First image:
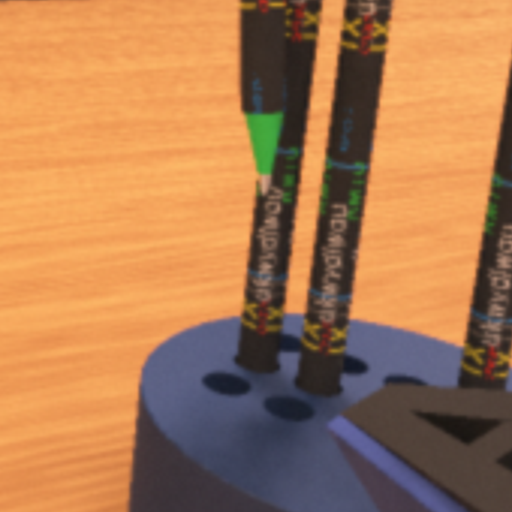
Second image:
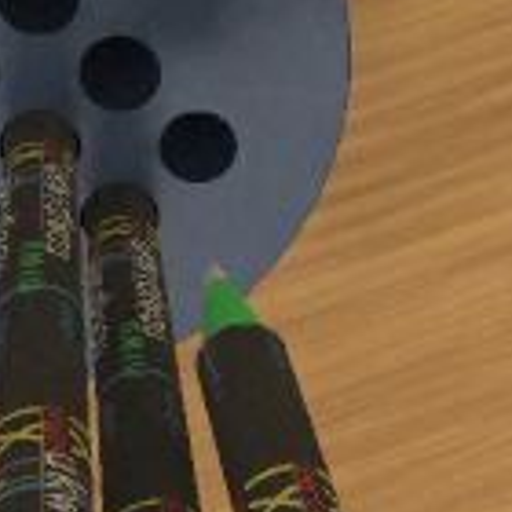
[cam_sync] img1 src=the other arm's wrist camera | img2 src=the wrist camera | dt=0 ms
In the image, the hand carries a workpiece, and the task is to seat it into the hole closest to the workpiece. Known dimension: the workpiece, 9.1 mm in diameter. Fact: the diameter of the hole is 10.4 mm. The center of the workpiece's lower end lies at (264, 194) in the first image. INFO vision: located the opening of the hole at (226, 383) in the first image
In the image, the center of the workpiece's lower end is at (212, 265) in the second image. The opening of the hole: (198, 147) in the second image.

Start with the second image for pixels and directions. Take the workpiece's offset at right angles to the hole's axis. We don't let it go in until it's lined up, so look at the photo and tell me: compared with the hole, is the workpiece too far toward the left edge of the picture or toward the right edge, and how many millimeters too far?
Toward the left edge, 1.5 mm

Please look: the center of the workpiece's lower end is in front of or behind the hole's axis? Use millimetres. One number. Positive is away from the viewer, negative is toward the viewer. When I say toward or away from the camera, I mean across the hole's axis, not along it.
-3.7

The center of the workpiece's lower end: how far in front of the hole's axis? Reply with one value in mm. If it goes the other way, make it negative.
+3.7

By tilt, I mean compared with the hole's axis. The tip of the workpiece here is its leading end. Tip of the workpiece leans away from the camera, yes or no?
No

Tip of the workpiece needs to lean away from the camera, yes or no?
Yes

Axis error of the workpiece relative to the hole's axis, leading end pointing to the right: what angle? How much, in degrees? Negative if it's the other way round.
-2

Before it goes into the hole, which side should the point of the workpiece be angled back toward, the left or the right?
It should be angled back toward the right.
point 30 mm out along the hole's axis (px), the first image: (240, 255)
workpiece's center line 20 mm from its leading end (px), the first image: (263, 98)
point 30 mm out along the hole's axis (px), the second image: (219, 237)
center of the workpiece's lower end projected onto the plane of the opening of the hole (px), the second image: (180, 124)
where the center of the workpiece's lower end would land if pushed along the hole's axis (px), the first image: (241, 391)

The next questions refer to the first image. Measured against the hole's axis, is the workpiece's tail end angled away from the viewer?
yes
